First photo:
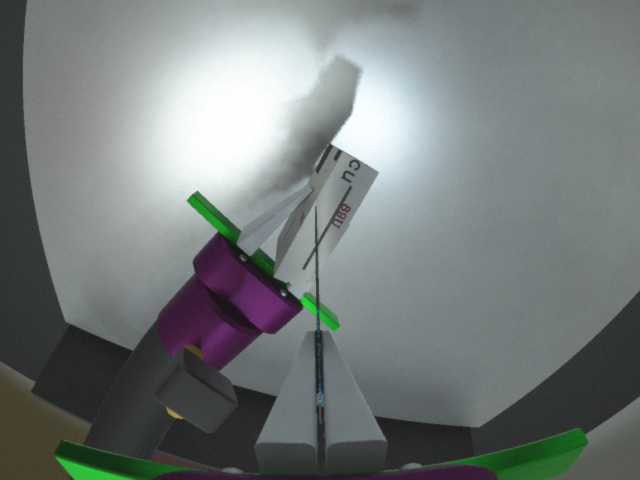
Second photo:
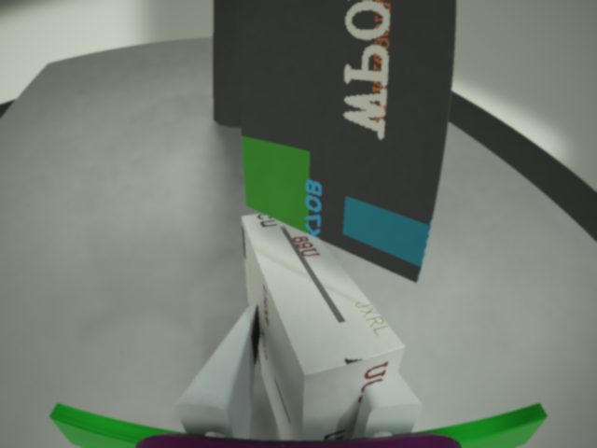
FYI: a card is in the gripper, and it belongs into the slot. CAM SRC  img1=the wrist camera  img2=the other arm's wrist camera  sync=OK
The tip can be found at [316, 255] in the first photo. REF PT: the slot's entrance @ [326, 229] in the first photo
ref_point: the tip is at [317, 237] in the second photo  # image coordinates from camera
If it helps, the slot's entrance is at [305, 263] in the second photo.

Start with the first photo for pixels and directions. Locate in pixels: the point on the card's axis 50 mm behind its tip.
[317, 308]
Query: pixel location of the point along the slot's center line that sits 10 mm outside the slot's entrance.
[328, 235]
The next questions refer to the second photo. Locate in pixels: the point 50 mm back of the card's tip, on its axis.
[321, 19]
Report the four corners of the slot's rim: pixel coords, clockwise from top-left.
[279, 227], [284, 226], [345, 320], [338, 321]
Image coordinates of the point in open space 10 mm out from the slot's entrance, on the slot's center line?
[305, 233]
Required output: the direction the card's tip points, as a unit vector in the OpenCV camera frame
[0.00, 0.88, 0.48]
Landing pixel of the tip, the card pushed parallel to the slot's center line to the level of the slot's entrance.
[315, 285]
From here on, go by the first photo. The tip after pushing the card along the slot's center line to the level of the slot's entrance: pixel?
[315, 246]
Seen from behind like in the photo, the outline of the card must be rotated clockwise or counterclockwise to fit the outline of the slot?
clockwise
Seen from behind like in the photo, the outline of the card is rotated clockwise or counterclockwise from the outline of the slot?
counterclockwise
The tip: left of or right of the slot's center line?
left
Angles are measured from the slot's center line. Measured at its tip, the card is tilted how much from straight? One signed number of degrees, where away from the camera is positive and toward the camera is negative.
-1.7°
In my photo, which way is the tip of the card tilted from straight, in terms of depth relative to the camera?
Toward the camera
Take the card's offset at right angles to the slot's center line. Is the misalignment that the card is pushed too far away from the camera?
Yes
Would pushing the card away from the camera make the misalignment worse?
Yes
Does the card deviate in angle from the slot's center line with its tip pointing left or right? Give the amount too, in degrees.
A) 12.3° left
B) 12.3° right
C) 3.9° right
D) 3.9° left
C
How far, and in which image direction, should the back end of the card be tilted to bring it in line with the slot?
3.9° to the right
